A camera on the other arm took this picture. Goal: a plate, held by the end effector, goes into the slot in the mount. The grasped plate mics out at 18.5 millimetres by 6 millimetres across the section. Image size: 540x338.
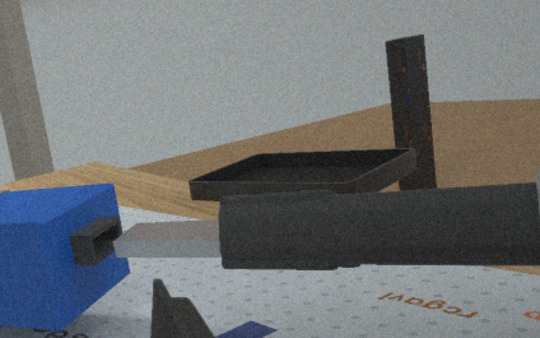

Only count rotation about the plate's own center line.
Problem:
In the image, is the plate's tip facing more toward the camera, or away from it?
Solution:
away
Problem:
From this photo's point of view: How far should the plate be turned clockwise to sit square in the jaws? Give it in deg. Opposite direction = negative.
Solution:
23
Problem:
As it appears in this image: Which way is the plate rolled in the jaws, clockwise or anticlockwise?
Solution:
anticlockwise
